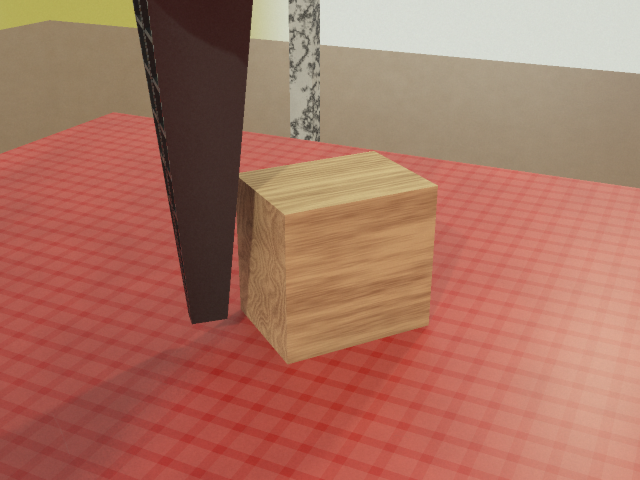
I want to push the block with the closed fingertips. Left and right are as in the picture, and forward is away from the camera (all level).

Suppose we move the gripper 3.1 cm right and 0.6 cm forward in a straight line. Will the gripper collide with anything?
Yes.
